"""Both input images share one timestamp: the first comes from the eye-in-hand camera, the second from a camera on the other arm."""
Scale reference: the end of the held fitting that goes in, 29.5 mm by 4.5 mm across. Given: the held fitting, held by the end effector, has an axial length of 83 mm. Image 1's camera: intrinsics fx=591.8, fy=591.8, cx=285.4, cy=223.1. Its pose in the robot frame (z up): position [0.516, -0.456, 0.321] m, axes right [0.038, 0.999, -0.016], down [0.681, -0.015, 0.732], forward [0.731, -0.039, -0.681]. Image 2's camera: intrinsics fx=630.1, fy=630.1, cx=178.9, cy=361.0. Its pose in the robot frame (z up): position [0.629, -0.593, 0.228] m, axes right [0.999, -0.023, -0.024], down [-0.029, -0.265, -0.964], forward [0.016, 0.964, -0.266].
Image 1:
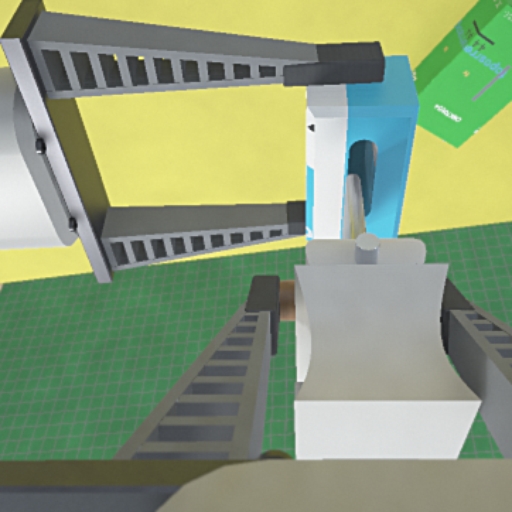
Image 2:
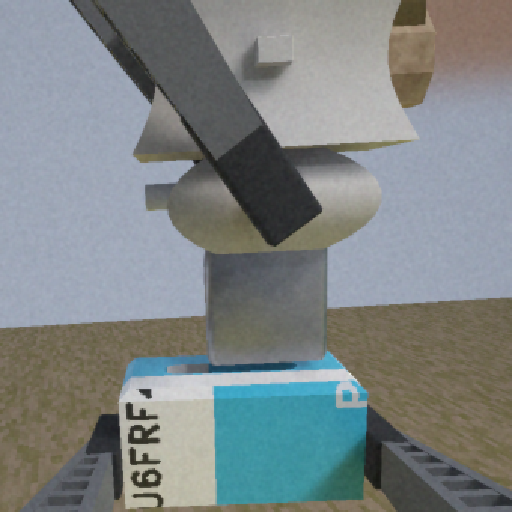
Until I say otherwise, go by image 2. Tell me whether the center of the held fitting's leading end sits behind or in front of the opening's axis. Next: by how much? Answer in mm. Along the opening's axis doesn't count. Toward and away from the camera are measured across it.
in front, 1.7 mm

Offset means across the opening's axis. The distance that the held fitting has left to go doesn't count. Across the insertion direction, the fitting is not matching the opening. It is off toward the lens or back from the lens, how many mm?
Toward the lens, 1.7 mm.

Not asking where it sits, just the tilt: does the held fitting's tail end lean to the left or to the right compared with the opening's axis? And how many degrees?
left, 1°

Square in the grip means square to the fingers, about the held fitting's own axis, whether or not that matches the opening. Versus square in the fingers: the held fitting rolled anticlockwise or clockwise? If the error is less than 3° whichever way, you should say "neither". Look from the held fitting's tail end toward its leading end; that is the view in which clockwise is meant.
neither

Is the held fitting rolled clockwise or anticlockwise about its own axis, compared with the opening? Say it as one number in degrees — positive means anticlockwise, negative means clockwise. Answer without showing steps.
0

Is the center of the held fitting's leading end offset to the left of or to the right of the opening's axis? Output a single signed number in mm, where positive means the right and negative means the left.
+9.2

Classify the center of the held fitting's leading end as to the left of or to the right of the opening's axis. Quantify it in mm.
right, 9.2 mm
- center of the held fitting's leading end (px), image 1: (350, 206)
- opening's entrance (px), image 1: (360, 181)
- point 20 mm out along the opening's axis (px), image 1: (365, 228)
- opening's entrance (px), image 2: (230, 367)
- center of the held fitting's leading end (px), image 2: (267, 360)
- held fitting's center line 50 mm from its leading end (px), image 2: (263, 149)
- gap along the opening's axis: 2.2 mm
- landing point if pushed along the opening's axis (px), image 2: (267, 369)
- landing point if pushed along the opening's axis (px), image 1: (350, 202)
